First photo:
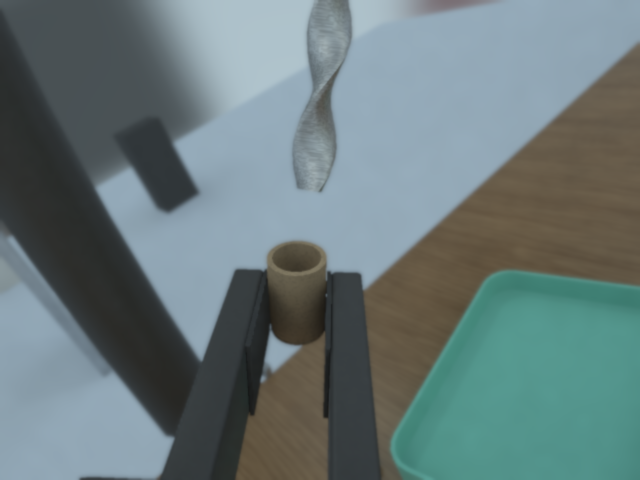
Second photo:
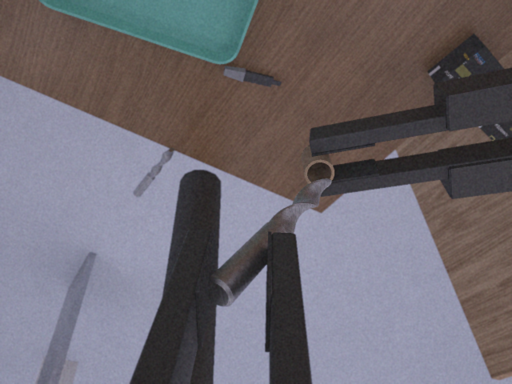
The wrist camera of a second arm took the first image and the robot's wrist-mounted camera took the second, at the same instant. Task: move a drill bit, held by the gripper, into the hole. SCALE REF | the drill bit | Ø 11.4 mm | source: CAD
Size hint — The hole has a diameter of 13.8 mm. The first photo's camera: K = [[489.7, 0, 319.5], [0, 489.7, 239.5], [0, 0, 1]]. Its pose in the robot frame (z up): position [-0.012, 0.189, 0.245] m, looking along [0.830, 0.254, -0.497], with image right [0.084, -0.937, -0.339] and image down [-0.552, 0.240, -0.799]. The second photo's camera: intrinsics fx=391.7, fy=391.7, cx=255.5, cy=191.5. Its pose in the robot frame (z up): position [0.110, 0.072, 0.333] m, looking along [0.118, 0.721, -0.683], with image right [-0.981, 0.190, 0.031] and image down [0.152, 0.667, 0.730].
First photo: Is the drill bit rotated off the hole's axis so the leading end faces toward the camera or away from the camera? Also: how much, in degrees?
26° toward
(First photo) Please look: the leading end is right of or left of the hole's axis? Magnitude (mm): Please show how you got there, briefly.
Leading end at (309, 190), hole at (296, 257)
Gap along the axis ≈ 21.1 mm
Pushed straight in, it lands at (309, 257)
Its miss has a component of 12.6 px right
Scale that way ≈ 3.57 px/mm
Offset = 12.6 / 3.57 = 3.5 mm
Answer: 3.5 mm right
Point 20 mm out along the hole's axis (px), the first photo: (295, 194)
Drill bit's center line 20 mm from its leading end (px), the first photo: (319, 111)
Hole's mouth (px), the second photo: (319, 173)
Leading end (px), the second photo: (322, 184)
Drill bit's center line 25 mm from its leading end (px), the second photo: (302, 204)
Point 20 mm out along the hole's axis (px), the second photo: (323, 189)
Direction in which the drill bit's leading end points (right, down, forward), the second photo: [0.49, -0.39, 0.78]
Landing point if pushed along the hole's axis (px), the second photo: (318, 168)
